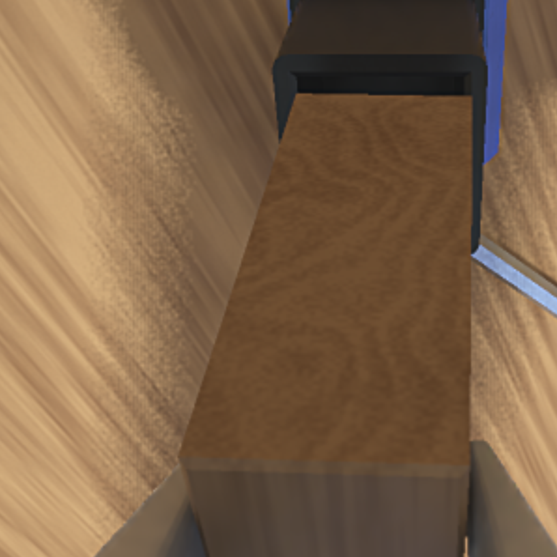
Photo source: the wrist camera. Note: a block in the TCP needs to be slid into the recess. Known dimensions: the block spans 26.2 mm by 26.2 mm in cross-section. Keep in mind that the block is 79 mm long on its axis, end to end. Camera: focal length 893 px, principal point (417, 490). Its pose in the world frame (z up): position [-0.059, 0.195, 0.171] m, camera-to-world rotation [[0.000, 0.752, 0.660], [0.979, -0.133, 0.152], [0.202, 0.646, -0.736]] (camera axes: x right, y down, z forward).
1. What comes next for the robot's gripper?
Swing the block's tail end 2° right and 6° towards the camera, pivoting on its tip. Shift the block 0.9 mm left and 2.8 mm away from the camera. Then guide it straight in.

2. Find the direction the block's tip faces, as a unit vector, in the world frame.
[-0.09, 0.24, -0.97]

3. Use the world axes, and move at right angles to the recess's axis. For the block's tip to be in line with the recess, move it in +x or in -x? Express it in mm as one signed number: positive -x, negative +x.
-2.7

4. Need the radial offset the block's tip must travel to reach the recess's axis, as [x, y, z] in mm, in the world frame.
[2.7, -1.1, -0.2]

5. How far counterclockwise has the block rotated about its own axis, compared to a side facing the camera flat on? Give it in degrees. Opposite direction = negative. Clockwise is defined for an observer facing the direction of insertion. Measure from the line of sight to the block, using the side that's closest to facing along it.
9

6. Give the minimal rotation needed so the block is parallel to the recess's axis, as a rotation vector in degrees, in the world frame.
[-3, -5, -1]

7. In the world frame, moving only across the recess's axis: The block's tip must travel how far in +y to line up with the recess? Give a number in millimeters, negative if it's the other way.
-1.1
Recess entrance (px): (382, 163)
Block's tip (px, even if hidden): (386, 175)
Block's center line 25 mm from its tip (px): (374, 261)
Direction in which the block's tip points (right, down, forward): [0.04, -0.73, 0.69]
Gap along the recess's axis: 12.2 mm
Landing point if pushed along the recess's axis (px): (388, 147)
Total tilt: 6°
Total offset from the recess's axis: 2.9 mm
